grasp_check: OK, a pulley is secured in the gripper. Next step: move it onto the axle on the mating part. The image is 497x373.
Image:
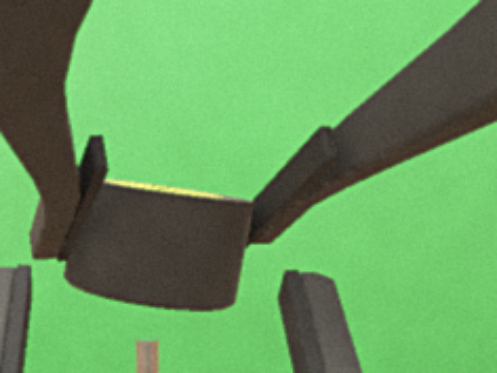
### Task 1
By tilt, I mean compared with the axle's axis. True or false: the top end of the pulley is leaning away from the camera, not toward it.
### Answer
True
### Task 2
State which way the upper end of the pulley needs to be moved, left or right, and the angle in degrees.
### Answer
Left, 9 degrees
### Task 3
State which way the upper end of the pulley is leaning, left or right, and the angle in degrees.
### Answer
Right, 9 degrees
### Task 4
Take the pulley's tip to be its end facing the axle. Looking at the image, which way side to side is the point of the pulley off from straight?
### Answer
Left
